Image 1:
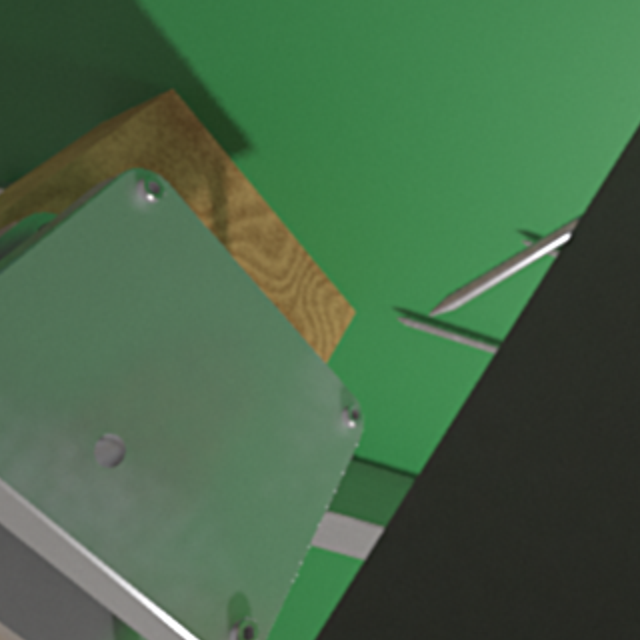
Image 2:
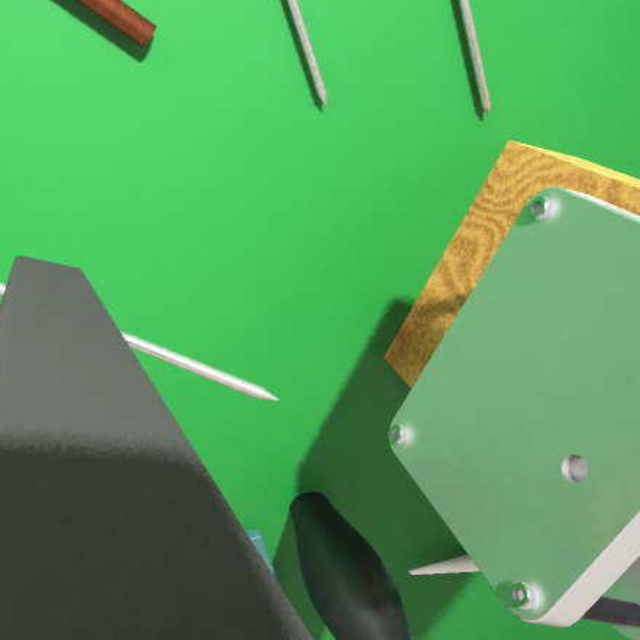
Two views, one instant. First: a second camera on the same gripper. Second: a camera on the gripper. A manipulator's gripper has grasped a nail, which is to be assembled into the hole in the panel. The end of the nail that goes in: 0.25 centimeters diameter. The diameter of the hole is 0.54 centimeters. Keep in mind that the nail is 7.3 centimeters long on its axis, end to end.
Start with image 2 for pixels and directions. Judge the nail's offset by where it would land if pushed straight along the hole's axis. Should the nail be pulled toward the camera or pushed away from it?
pulled
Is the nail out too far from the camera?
Yes
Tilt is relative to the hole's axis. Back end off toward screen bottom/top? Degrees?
Toward screen top, 11°
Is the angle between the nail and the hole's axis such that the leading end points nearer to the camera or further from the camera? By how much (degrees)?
Nearer, 19 deg
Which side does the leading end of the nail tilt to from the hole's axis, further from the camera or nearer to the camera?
Nearer
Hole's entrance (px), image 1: (110,450)
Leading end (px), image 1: (429,315)
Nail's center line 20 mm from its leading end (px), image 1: (543,245)
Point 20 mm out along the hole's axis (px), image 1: (207,413)
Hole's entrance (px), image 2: (574,468)
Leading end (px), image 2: (278,400)
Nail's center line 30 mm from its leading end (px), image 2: (130,340)
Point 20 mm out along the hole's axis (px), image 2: (482,450)
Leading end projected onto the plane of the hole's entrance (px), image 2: (560,457)
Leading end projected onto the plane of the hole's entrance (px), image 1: (122,433)
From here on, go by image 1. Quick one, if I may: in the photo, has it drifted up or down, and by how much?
Up, 1.9 mm
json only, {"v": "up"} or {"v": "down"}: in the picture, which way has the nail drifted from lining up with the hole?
{"v": "up"}
